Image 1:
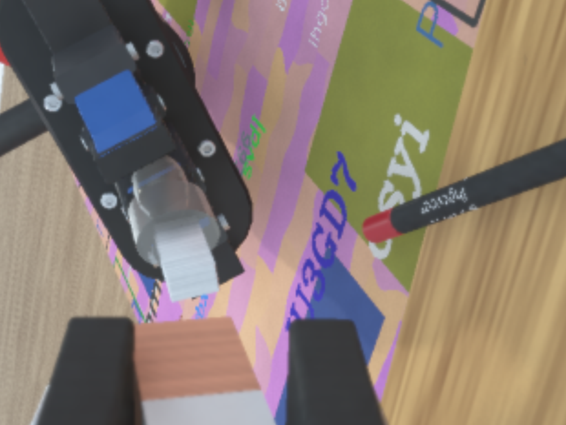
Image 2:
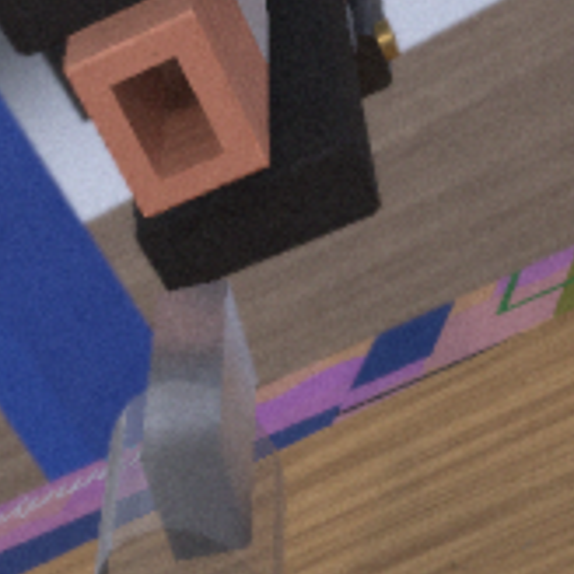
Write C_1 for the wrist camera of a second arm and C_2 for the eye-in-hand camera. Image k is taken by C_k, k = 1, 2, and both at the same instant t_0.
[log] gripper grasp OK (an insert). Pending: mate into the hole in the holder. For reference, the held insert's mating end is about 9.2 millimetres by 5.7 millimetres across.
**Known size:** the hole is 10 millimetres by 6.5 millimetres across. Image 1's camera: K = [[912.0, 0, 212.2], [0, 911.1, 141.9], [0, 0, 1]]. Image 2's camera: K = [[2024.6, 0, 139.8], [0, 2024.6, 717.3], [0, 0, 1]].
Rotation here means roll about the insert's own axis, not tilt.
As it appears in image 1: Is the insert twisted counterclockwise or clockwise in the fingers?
Clockwise

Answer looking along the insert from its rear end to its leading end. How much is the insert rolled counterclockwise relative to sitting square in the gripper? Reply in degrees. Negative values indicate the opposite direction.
16

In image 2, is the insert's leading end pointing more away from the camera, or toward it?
Away

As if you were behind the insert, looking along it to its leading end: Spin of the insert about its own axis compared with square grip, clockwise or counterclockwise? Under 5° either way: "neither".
Counterclockwise

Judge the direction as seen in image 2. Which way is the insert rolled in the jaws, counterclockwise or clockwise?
Counterclockwise
